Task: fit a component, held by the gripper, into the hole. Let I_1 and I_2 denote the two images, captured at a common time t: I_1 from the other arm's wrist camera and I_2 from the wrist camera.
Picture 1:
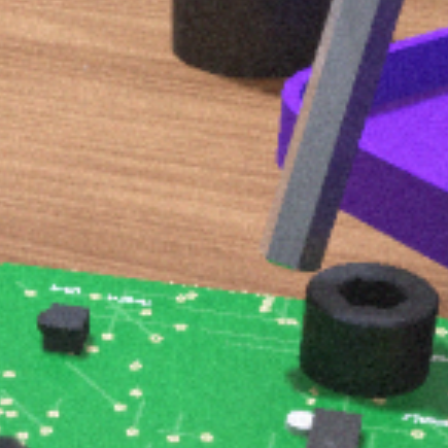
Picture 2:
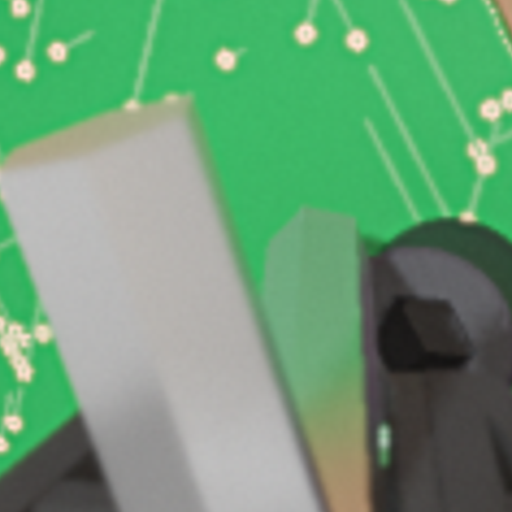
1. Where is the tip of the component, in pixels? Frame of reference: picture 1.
[287, 262]

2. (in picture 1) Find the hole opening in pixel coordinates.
[372, 291]

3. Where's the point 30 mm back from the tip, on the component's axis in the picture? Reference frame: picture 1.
[360, 25]

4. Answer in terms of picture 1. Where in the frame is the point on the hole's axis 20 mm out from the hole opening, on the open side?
[392, 144]

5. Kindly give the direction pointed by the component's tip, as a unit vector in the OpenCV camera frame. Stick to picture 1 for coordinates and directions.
[-0.20, 0.92, 0.32]

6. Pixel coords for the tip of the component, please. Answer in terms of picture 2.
[319, 252]

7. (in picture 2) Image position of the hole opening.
[419, 345]

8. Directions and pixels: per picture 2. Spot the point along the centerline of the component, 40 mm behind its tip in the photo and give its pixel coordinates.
[314, 439]

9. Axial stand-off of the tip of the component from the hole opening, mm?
3.8 mm

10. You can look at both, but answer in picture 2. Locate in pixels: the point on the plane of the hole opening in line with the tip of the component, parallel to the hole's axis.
[335, 241]

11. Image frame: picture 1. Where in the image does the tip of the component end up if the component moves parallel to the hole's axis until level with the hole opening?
[285, 289]

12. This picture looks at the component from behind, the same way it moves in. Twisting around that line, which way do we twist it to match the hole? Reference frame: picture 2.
Counterclockwise.

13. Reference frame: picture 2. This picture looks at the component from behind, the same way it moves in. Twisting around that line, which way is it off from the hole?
Clockwise.

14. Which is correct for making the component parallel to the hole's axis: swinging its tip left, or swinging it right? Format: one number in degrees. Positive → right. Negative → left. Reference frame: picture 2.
19

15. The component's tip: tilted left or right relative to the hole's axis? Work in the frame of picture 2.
Left

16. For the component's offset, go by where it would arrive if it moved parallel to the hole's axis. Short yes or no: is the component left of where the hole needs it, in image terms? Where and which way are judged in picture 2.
Yes

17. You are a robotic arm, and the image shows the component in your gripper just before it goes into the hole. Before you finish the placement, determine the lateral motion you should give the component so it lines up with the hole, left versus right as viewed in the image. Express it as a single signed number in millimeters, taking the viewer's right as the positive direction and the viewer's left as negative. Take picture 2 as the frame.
+7.0 mm

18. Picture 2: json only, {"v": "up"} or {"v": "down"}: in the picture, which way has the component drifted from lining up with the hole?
{"v": "up"}

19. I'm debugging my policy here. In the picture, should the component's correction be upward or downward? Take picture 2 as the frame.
Downward
